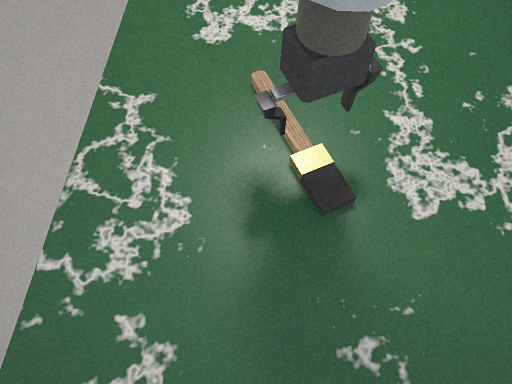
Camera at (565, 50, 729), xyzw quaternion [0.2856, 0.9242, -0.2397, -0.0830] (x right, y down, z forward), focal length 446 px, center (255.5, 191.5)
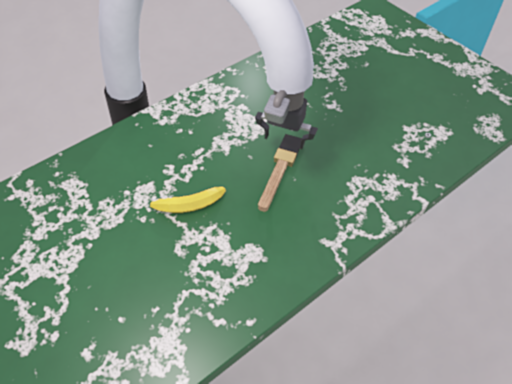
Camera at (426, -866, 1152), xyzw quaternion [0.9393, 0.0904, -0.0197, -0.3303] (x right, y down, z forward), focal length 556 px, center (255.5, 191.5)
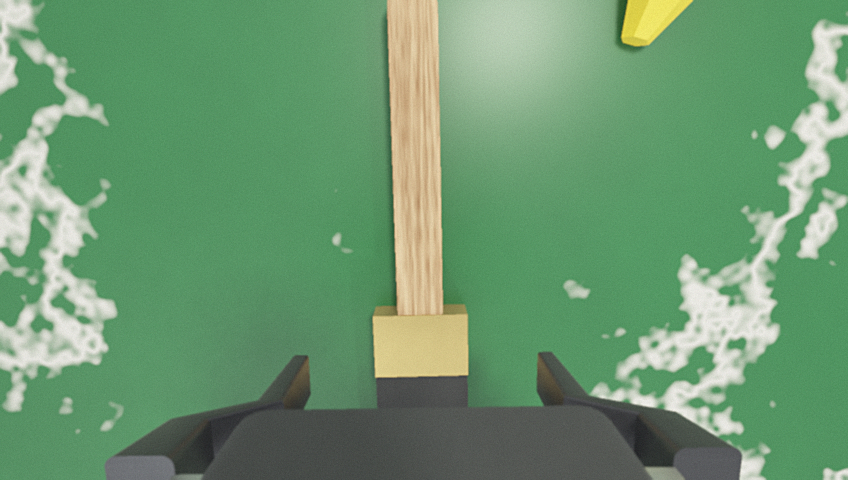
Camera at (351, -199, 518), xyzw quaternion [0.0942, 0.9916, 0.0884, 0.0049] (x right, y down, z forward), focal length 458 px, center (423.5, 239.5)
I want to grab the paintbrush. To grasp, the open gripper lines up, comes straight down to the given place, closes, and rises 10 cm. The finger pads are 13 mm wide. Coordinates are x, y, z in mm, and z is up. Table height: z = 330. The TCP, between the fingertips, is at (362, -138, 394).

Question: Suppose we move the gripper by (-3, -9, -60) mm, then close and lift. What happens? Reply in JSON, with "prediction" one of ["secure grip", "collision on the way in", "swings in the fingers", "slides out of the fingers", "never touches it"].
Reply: {"prediction": "secure grip"}

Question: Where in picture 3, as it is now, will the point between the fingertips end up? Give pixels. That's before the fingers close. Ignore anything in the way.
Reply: (425, 286)
